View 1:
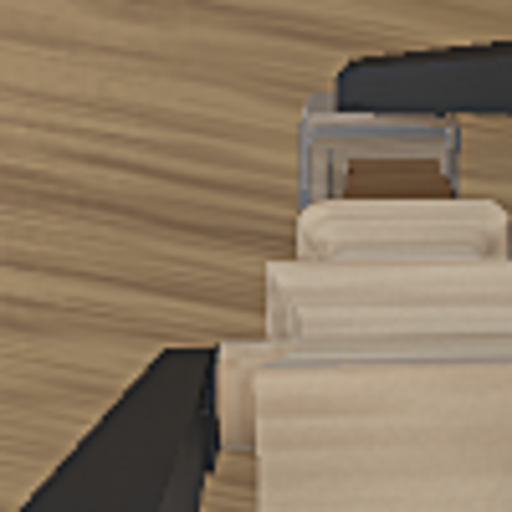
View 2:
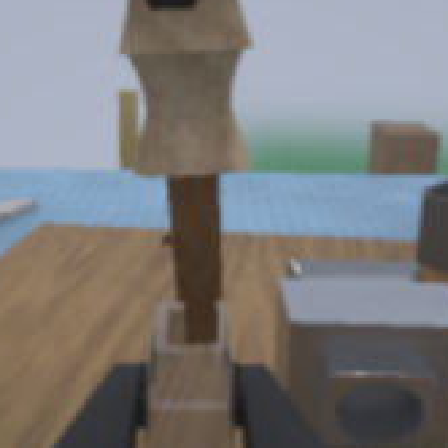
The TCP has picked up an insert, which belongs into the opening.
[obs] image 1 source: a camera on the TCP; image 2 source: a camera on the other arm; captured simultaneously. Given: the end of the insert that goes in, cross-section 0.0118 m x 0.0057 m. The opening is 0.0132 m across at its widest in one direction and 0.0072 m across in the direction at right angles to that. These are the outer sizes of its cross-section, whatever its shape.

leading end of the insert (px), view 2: [201, 328]

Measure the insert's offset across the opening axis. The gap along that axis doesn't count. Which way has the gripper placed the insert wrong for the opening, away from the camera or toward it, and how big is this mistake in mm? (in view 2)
Toward the camera, 1.9 mm.

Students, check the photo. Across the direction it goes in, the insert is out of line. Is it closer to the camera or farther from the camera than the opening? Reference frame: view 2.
Closer
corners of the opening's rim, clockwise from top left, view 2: [170, 309], [209, 309], [211, 343], [169, 343]
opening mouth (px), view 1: [379, 191]
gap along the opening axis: 0.5 mm
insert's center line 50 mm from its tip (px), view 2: [184, 30]
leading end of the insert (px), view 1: [393, 178]
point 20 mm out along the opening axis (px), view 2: [190, 219]
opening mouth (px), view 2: [190, 325]
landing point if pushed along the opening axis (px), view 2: [201, 330]

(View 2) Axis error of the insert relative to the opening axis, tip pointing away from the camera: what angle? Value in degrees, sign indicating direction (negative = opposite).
2
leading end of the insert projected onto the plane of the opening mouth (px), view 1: [393, 177]

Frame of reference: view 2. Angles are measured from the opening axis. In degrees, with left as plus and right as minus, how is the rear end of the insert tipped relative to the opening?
+3°

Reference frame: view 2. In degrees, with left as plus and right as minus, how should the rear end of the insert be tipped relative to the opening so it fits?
-3°
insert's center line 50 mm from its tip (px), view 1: [410, 339]
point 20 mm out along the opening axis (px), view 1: [378, 238]
